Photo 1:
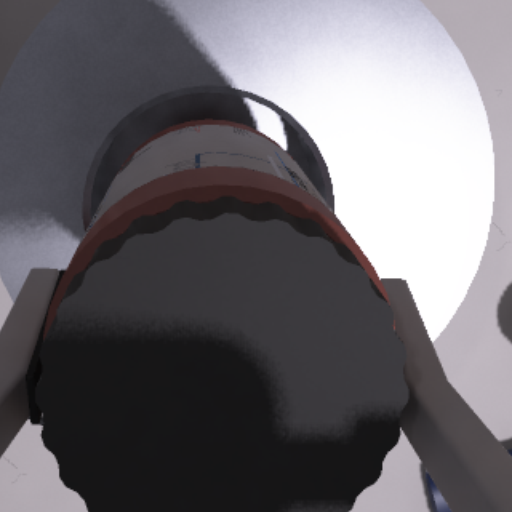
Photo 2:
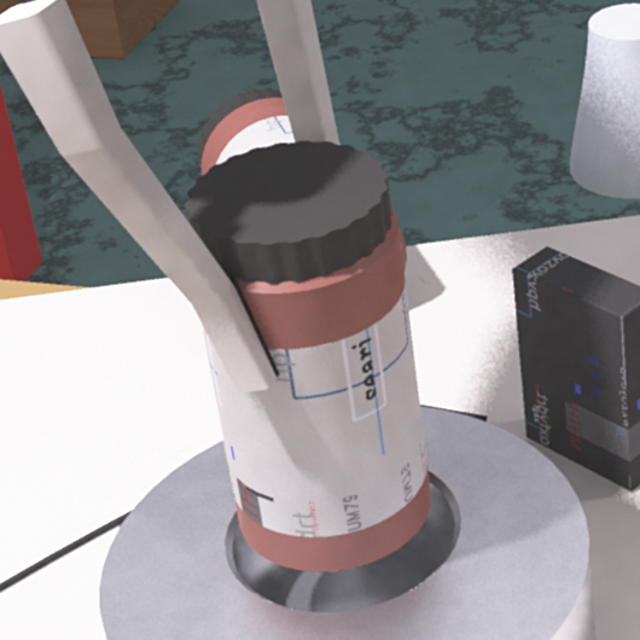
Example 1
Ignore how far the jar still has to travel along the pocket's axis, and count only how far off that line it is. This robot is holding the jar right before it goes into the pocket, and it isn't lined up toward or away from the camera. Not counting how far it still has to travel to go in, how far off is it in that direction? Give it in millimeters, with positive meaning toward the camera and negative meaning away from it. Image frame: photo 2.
-0.7 mm
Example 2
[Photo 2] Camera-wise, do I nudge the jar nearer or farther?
nearer
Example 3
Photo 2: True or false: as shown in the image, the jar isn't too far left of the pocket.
False
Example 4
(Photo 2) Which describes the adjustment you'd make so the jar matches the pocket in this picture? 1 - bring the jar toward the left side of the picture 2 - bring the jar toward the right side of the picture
2
